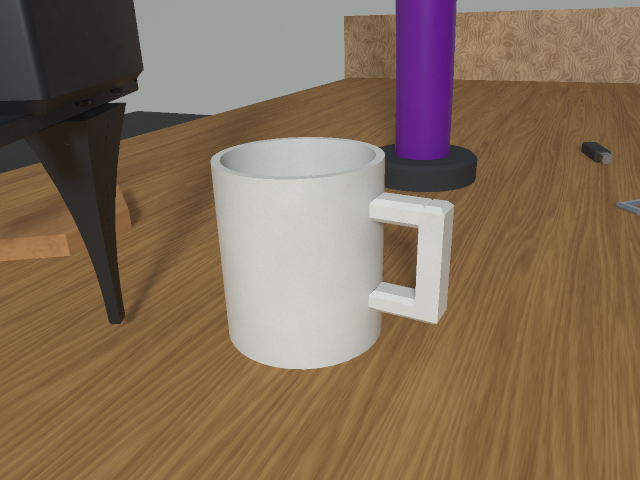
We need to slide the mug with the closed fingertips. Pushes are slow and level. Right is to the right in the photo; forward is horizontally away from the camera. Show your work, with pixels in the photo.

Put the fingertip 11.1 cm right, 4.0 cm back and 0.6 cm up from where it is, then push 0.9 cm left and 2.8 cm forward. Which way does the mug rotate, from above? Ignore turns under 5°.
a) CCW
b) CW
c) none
Center of mass: (315, 258)
Path: (379, 357) to (349, 317)
Looking along the push, its line passes 0.9 cm right of the center of mass.
Pushing on the right turns it counterclockwise.
Answer: a
